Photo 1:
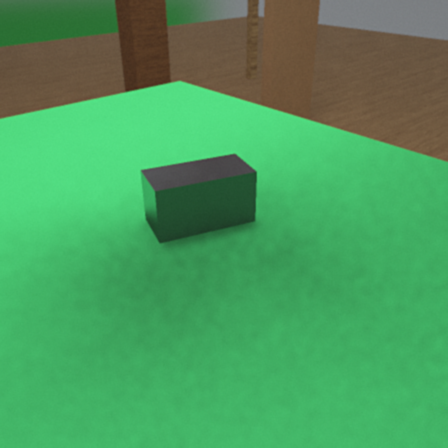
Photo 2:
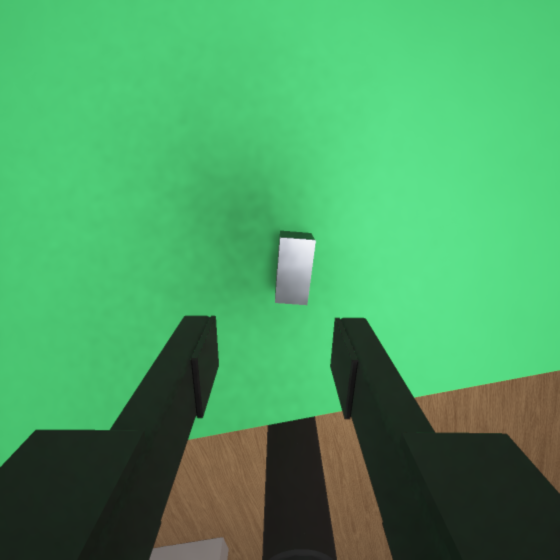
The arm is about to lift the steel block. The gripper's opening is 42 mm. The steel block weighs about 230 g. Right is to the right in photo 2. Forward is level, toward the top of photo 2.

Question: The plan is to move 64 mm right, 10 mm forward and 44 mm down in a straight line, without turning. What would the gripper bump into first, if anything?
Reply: Nothing
